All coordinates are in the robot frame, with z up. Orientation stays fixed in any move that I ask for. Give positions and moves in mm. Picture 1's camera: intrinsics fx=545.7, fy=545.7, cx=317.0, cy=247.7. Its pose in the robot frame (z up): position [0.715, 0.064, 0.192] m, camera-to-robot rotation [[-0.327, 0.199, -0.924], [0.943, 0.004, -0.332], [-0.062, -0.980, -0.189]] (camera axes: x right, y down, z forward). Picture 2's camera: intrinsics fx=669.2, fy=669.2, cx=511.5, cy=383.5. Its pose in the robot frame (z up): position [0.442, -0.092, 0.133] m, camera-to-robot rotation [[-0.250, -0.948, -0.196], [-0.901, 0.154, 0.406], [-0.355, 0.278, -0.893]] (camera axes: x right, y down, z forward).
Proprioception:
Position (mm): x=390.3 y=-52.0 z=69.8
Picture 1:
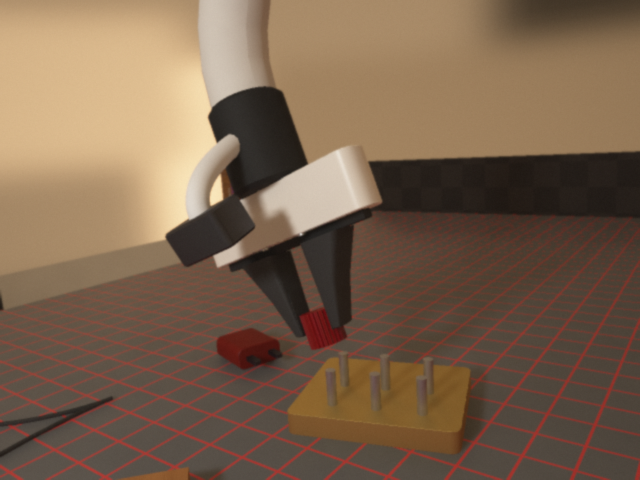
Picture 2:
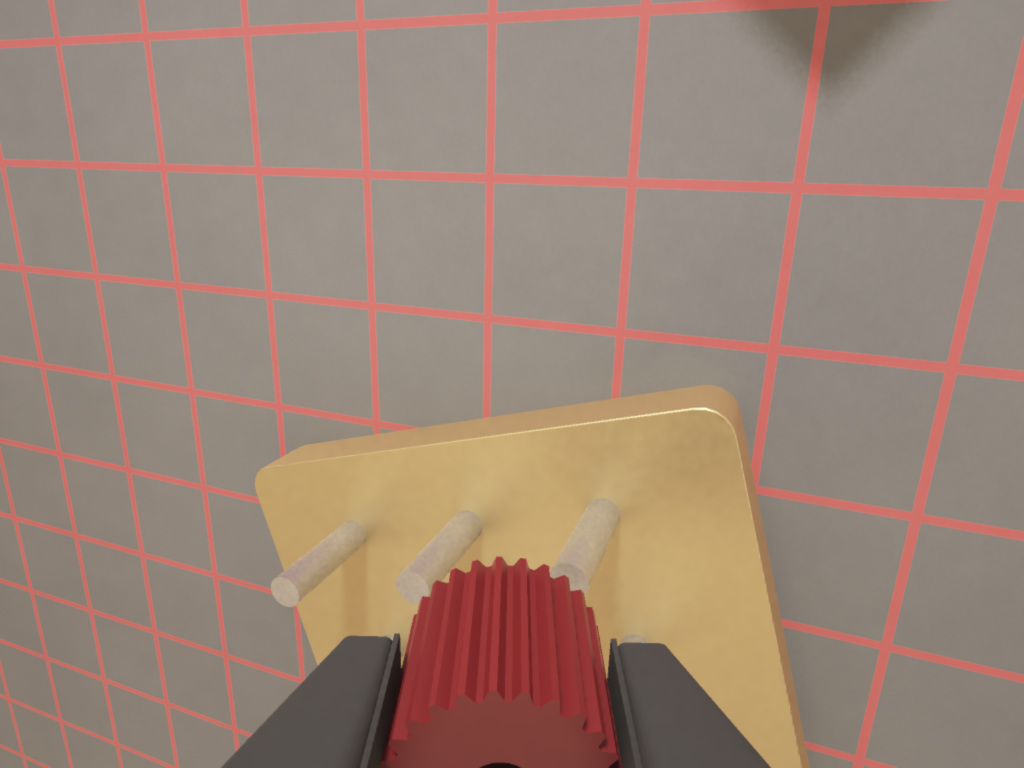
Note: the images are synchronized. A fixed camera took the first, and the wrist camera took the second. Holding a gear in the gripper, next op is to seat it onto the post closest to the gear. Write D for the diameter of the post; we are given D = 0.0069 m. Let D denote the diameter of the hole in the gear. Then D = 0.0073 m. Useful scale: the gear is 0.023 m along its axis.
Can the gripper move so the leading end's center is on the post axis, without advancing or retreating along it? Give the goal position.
x=385.9 y=-53.9 z=69.8
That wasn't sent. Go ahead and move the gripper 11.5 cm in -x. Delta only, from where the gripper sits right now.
x=-115.0 y=0.0 z=0.0
